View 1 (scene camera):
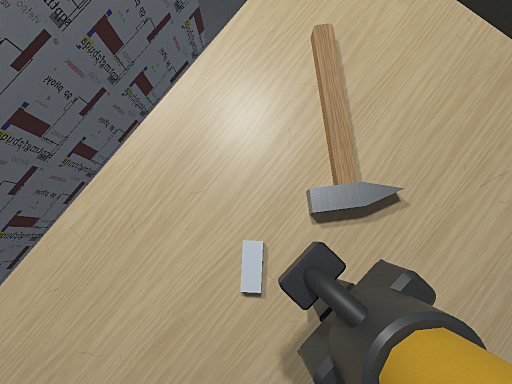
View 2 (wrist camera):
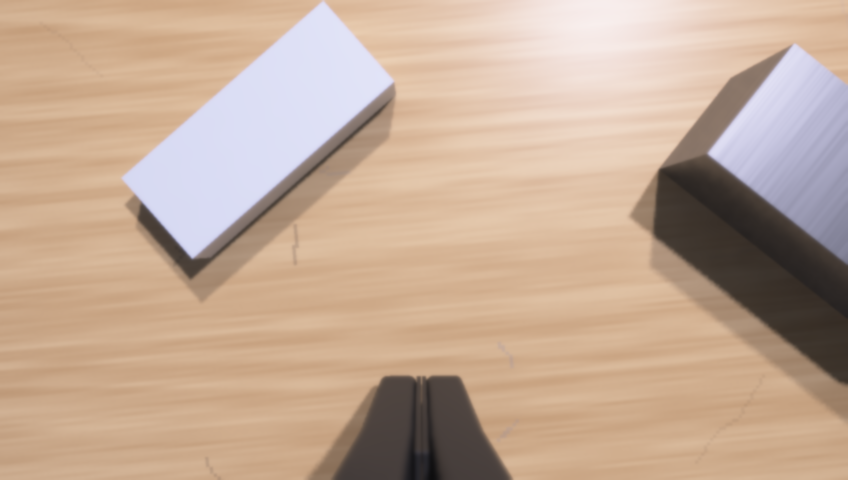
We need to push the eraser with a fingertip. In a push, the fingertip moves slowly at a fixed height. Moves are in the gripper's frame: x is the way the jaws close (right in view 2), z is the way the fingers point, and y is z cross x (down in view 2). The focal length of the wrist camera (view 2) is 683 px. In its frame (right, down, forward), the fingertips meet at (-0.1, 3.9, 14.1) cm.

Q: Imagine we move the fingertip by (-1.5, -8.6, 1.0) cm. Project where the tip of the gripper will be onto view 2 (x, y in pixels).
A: (347, 12)

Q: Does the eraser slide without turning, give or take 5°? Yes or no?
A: No

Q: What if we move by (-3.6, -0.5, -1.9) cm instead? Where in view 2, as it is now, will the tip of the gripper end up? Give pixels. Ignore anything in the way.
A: (221, 445)

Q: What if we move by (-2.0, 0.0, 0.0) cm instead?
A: (325, 429)

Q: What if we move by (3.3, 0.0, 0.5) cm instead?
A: (578, 419)

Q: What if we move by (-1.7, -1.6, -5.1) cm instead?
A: (288, 458)
